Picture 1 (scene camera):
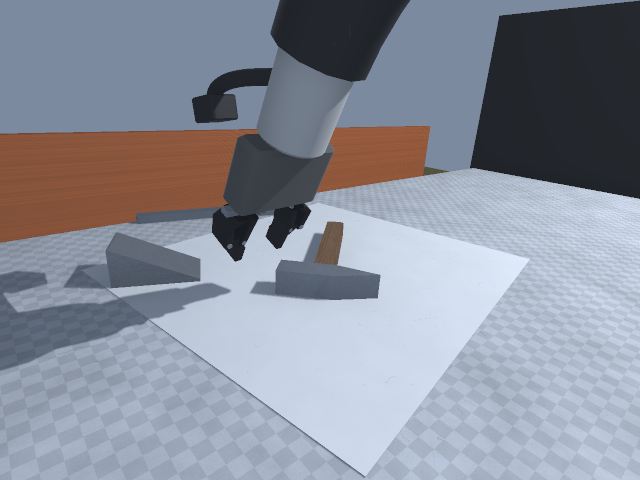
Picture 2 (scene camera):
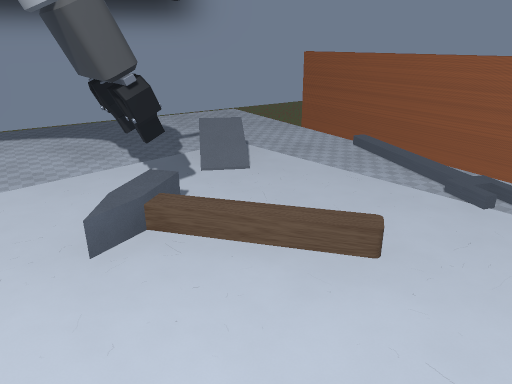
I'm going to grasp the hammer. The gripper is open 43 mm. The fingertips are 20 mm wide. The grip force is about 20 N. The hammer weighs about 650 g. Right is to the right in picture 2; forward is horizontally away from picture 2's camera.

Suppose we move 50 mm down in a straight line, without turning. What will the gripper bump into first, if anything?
The hammer
